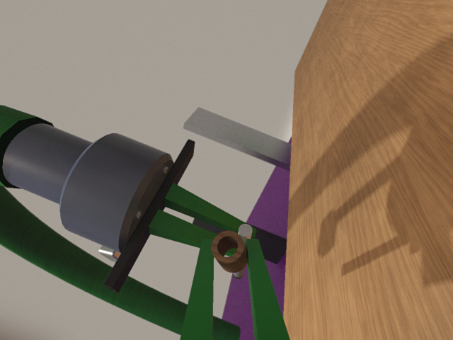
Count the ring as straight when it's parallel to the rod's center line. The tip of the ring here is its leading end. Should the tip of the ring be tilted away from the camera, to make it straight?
No
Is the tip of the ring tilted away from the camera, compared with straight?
Yes
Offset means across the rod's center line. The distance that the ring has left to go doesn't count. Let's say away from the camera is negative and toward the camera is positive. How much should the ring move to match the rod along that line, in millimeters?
-19.9 mm
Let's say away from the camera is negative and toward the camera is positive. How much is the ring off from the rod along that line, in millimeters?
+19.9 mm
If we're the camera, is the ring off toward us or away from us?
toward us
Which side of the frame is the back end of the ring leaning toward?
Left
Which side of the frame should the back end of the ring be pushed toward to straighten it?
Right
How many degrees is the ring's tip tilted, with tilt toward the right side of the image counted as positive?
11.1°
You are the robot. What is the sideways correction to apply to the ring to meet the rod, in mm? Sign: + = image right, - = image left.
+4.6 mm
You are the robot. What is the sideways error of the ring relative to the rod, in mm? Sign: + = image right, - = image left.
-4.6 mm
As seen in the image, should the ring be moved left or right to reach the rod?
Right
